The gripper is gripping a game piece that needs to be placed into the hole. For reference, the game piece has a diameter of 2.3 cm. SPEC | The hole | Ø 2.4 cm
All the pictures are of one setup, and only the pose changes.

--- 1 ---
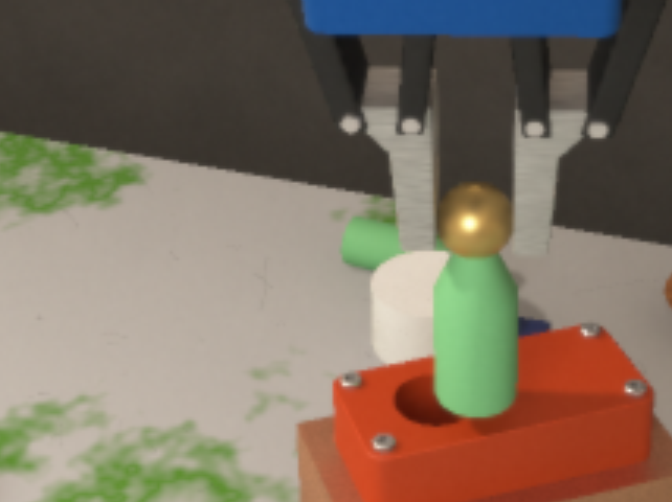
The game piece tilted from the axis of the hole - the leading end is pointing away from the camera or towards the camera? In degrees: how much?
Away, 5.3°
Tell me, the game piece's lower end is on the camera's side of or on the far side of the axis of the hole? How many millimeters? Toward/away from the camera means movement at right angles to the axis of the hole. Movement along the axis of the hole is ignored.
Camera's side, 6.8 mm
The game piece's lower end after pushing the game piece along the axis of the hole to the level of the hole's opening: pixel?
(475, 415)
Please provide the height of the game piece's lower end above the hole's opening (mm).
9.1 mm

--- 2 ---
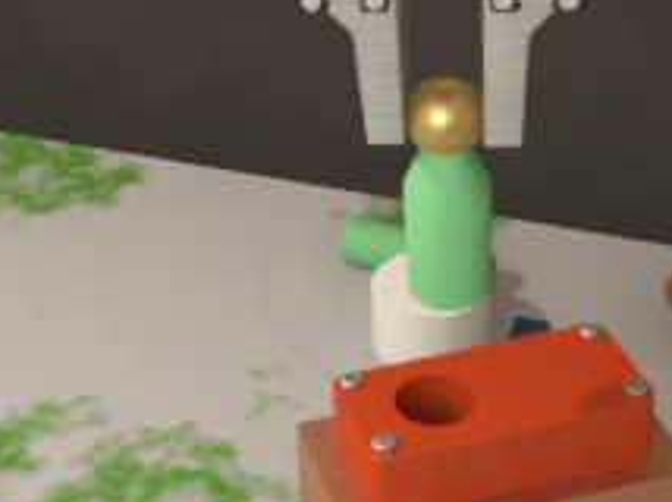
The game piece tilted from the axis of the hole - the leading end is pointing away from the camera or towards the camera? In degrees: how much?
Away, 12.2°
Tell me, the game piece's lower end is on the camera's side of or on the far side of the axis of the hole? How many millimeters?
Camera's side, 4.0 mm
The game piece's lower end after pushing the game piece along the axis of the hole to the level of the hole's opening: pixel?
(450, 408)
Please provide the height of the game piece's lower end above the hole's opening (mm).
44.0 mm

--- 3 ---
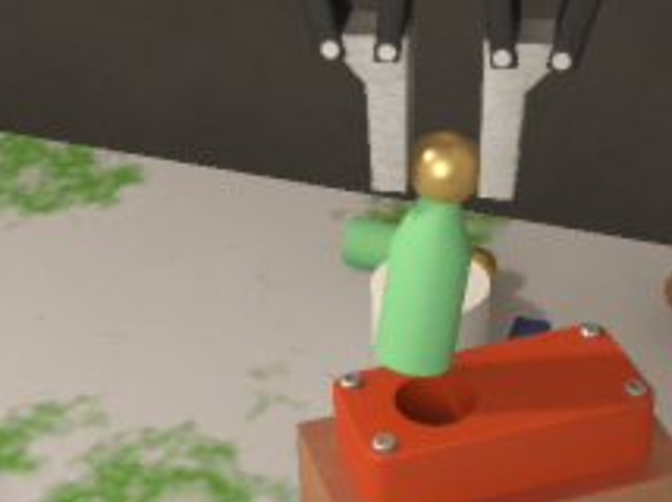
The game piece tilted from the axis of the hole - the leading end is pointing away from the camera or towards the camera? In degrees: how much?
Towards, 6.6°
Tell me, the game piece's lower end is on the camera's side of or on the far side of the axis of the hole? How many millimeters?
Far side, 4.1 mm
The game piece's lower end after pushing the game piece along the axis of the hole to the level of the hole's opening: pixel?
(413, 390)
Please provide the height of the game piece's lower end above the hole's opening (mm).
12.5 mm

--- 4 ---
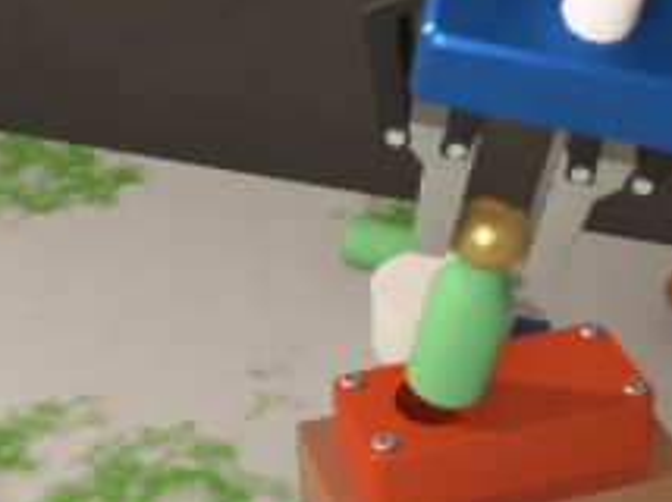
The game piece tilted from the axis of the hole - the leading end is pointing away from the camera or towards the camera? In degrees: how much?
Away, 14.1°
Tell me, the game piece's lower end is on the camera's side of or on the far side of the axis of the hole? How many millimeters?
Camera's side, 2.2 mm
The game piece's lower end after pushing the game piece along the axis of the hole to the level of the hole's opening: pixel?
(445, 404)
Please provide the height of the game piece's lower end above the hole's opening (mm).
10.2 mm

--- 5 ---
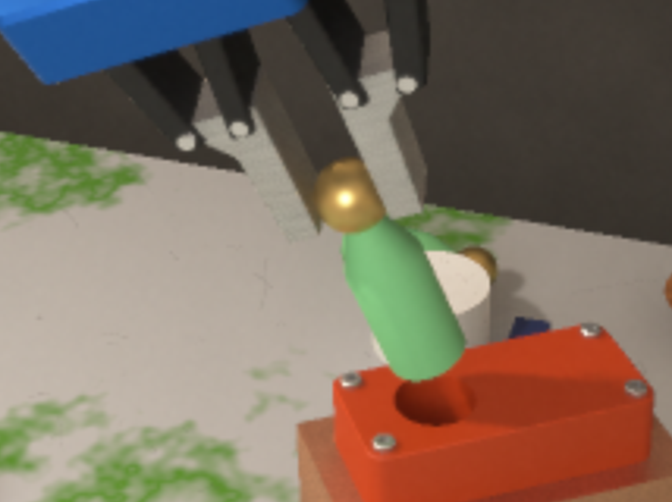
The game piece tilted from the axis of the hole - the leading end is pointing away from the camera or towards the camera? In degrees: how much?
Away, 7.2°
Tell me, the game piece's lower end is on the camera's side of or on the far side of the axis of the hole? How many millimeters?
Far side, 0.7 mm
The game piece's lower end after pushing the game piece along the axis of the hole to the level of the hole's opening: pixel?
(428, 398)
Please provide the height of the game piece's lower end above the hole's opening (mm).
16.6 mm

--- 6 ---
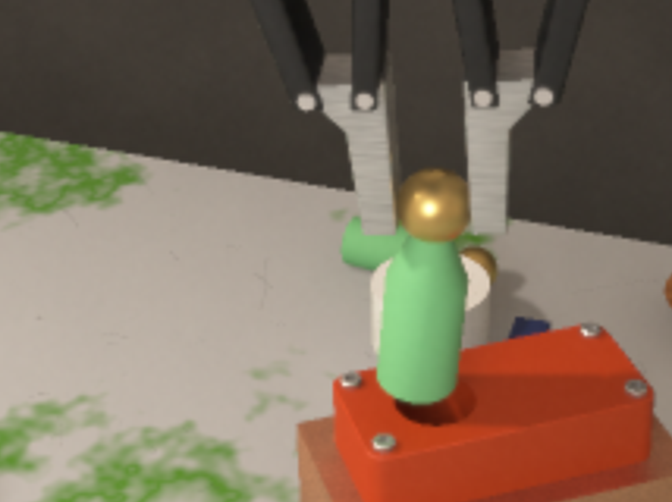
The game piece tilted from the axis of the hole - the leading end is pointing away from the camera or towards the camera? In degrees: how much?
Away, 2.9°
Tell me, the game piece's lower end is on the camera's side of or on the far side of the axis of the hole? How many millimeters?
Far side, 0.3 mm
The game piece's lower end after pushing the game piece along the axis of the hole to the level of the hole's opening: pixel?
(416, 398)
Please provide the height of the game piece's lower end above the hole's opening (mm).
7.6 mm

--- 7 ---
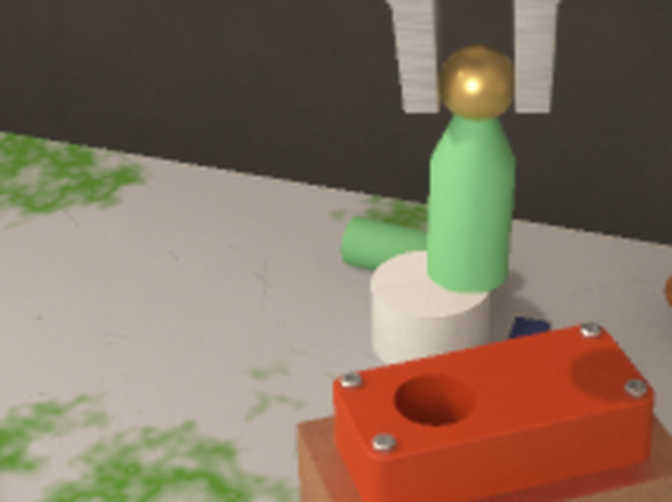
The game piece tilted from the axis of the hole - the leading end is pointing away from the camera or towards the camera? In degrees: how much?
Away, 0.2°
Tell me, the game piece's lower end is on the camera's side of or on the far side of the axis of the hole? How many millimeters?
Far side, 10.4 mm
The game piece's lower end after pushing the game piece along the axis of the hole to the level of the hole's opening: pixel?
(466, 378)
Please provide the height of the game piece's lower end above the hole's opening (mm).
37.7 mm

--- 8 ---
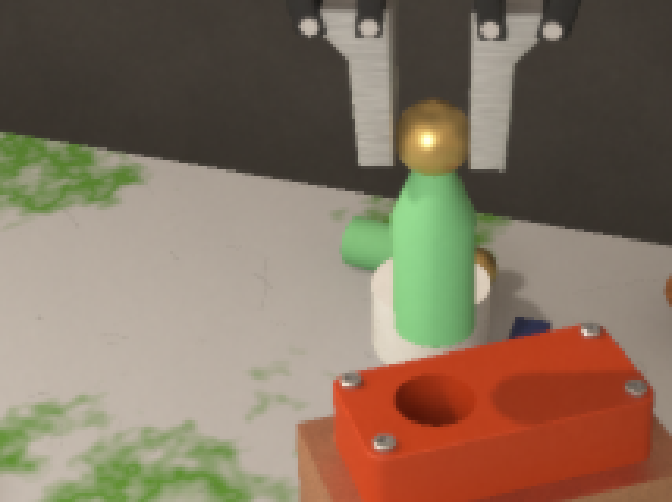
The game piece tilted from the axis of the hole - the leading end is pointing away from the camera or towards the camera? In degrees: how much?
0.0°
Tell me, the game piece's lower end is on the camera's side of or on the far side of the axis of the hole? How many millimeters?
0.0 mm
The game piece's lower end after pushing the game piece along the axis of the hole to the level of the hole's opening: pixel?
(434, 399)
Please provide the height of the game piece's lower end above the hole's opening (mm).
26.7 mm
